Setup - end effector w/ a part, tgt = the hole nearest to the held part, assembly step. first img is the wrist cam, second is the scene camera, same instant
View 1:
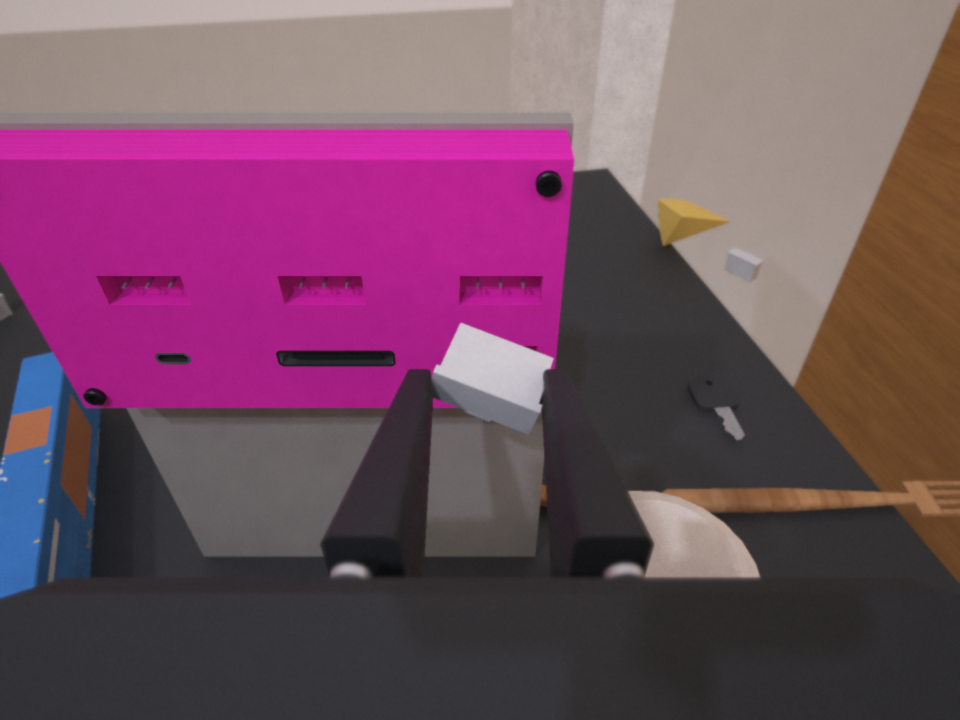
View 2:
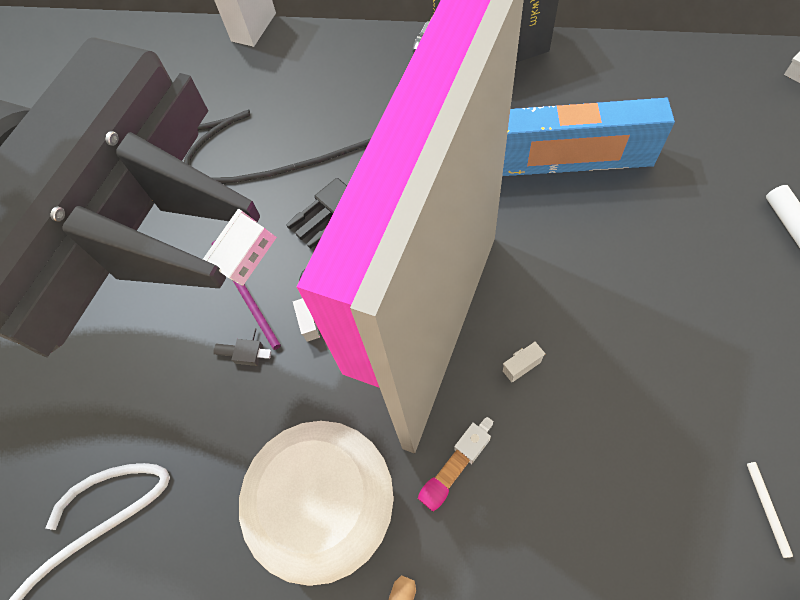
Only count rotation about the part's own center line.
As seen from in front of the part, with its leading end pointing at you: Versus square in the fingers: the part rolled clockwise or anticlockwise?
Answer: Anticlockwise
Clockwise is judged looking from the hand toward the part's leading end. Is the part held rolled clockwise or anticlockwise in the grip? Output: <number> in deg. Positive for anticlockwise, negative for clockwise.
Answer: -12
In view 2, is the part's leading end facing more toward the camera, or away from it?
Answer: Toward
